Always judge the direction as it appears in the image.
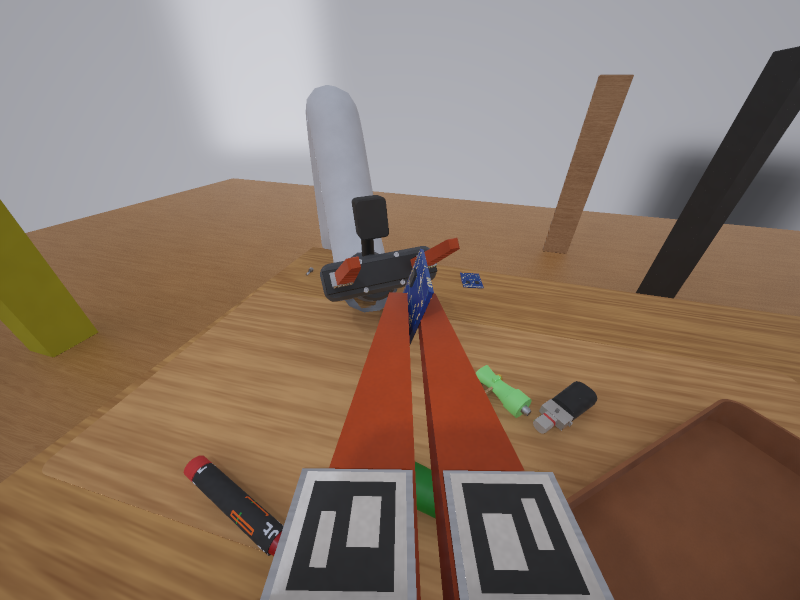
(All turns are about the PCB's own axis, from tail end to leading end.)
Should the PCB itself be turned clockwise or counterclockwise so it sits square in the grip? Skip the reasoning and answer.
Counterclockwise

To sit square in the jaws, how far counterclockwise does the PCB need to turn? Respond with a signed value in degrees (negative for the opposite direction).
18.8
